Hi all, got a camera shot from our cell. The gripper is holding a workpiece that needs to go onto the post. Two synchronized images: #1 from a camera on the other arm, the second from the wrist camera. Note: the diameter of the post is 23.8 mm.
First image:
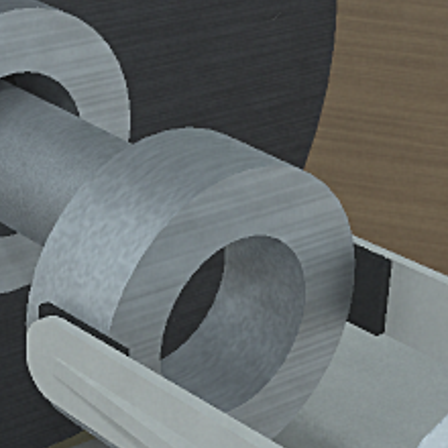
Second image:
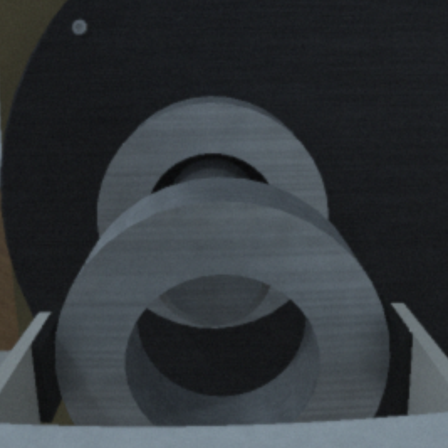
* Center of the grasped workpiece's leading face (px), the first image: (155, 282)
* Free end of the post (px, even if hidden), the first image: (151, 231)
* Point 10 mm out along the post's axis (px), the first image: (189, 251)
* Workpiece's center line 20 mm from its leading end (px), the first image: (232, 325)
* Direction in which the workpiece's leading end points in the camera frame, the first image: [-0.63, -0.39, 0.67]
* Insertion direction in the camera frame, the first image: [-0.63, -0.39, 0.67]
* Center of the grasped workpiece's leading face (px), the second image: (221, 321)
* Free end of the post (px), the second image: (211, 271)
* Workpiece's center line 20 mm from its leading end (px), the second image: (222, 365)
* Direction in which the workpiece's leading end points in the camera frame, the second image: [-0.01, -0.16, 0.99]
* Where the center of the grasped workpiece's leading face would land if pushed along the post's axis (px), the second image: (221, 321)
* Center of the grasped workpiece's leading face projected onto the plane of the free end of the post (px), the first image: (155, 281)
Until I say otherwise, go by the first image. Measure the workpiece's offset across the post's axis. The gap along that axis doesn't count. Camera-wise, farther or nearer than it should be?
Farther
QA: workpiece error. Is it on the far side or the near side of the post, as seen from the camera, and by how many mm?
Far side, 7.1 mm
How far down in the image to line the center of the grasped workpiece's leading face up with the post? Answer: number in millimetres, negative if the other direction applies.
-7.4
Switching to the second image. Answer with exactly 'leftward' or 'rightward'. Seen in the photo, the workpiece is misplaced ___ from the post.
rightward
